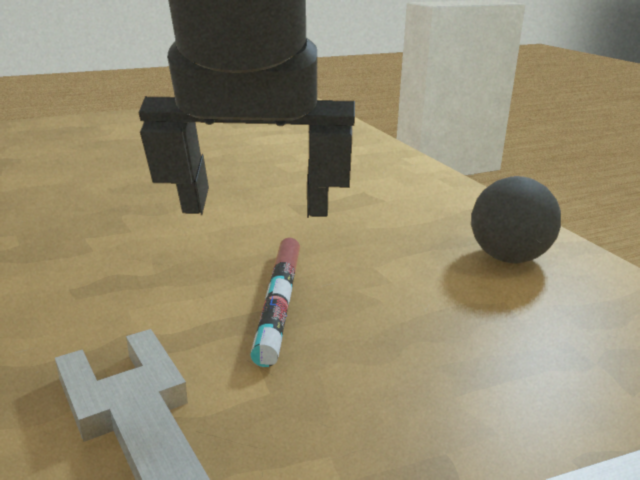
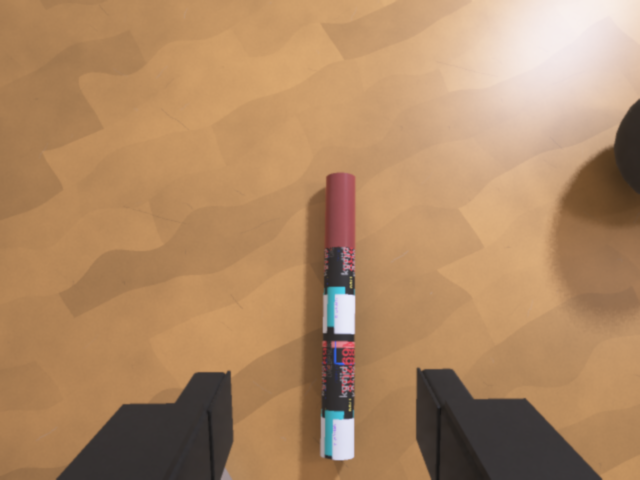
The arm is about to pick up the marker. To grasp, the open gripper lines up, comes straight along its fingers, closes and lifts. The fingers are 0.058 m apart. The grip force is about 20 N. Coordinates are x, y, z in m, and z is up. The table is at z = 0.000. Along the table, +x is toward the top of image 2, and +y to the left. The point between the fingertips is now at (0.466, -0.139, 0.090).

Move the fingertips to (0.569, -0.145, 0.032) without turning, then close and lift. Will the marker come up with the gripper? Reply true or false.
false

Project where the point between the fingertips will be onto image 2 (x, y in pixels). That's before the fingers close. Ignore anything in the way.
(337, 166)

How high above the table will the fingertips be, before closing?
0.032 m

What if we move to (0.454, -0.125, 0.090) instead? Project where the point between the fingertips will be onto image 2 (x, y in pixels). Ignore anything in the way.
(280, 444)

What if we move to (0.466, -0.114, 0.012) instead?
(272, 382)

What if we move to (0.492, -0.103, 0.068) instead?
(228, 323)

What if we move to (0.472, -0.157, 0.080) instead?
(377, 380)

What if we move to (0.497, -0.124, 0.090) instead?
(280, 304)

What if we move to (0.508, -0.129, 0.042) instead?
(302, 288)

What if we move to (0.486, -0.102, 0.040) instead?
(238, 339)
